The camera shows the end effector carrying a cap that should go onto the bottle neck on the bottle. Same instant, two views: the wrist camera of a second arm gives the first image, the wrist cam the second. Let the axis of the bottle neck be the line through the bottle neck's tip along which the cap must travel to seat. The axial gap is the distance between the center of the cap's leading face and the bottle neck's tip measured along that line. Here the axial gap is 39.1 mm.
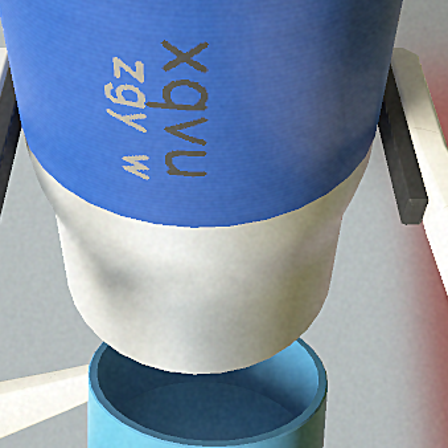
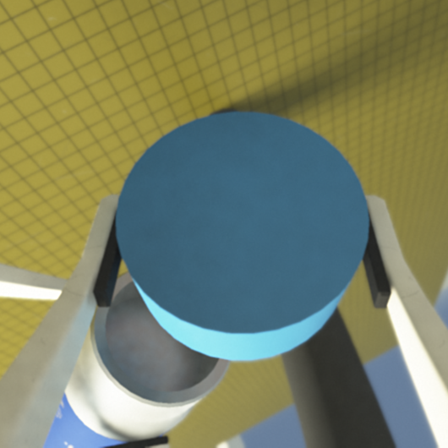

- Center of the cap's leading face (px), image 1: [207, 367]
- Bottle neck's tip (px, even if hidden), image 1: [199, 255]
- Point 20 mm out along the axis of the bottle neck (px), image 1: [199, 329]
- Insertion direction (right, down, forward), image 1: [0.00, -0.78, -0.63]
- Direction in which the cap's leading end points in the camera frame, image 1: [0.03, -0.98, -0.21]
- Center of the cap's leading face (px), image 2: [241, 253]
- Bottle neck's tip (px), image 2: [167, 329]
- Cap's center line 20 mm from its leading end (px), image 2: [241, 209]
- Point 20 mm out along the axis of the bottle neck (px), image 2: [193, 298]
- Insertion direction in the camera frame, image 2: [-0.43, 0.54, 0.73]
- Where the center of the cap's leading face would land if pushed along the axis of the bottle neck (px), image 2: [180, 322]
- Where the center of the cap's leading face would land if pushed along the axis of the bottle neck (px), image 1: [209, 233]

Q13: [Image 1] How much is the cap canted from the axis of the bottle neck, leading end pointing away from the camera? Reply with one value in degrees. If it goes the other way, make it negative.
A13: 27

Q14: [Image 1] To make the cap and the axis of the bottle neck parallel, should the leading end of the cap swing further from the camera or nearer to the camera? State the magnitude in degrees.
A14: Nearer, 27°

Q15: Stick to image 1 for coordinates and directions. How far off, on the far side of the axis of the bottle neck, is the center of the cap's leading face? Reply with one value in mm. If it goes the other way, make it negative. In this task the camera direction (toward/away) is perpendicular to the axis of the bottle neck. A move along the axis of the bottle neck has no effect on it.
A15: 4.4

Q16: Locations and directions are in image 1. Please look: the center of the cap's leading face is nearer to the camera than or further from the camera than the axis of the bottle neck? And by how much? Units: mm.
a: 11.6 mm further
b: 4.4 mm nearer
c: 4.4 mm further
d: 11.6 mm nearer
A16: c

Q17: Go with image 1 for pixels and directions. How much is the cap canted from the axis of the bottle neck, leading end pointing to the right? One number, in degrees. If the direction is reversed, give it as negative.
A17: 1
